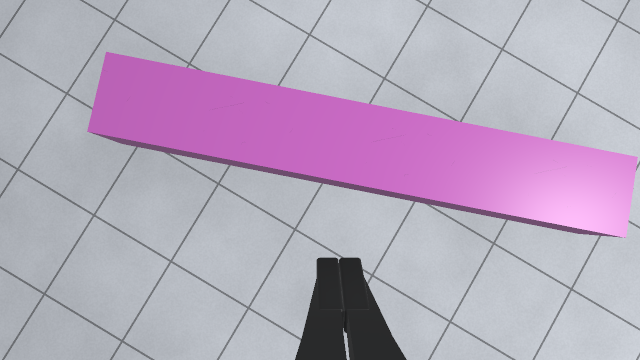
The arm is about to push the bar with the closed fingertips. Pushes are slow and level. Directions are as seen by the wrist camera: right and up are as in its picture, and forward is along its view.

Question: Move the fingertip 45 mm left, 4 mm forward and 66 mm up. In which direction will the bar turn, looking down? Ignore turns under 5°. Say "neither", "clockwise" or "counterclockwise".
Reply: clockwise

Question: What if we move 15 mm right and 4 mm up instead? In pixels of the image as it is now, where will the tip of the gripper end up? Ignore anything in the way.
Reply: (378, 257)

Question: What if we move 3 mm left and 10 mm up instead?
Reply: (331, 240)
